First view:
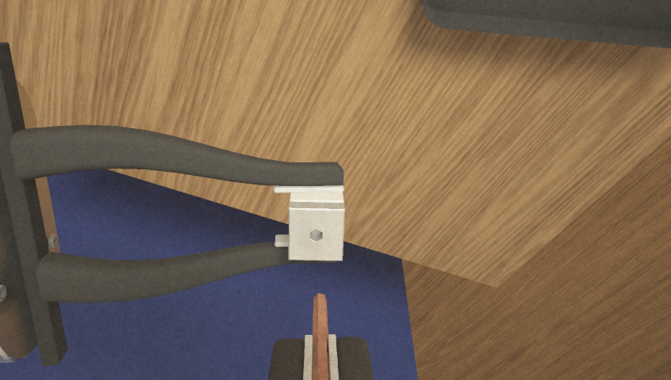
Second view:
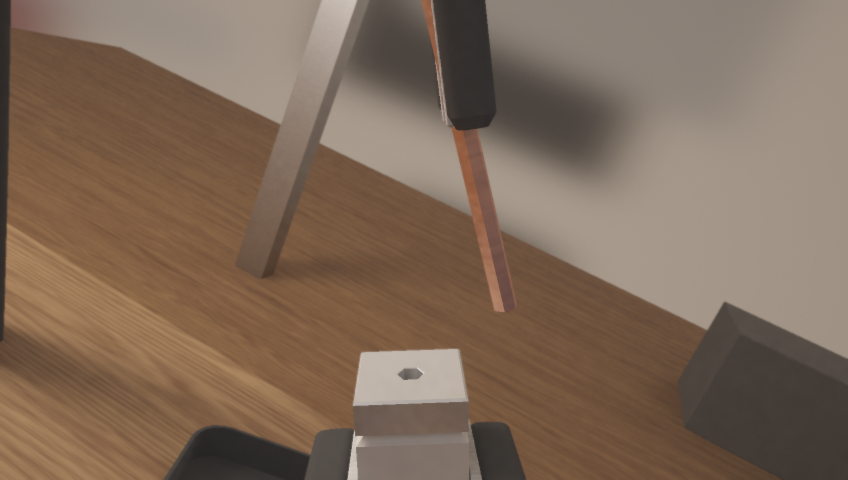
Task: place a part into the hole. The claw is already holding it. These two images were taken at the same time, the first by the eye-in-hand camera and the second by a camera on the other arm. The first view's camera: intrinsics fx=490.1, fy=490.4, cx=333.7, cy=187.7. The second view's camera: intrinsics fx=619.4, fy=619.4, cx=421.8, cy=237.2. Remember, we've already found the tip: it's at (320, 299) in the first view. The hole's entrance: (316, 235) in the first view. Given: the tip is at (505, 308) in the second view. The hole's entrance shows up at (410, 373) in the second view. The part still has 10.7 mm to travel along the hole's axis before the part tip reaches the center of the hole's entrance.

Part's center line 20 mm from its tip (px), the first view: (320, 325)
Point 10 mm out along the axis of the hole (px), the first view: (316, 249)
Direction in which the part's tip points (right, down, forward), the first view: [-0.03, -0.12, 0.99]
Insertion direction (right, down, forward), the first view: [-0.03, -0.33, 0.94]
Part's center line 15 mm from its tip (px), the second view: (486, 224)
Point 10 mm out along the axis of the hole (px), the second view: (408, 319)
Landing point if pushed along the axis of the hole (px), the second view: (505, 365)
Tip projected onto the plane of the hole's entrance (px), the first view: (319, 281)
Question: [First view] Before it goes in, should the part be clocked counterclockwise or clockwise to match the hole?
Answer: clockwise
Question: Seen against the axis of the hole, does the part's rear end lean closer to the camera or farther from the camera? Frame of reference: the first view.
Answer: Closer
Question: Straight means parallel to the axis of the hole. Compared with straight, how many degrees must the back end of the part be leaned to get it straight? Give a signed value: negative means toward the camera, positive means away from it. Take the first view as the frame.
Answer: +13°
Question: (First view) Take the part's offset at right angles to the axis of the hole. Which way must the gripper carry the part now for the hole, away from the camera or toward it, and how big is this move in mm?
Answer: Toward the camera, 16 mm.
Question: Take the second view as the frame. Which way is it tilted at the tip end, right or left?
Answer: right
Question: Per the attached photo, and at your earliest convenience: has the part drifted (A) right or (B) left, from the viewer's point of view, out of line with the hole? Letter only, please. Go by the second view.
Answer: A
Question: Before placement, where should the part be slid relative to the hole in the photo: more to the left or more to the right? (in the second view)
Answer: It should be slid more to the left.
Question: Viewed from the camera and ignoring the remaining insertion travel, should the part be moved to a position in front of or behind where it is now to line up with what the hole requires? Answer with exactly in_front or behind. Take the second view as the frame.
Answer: in_front
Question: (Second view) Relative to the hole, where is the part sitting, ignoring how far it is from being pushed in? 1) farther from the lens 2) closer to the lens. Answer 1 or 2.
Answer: 1
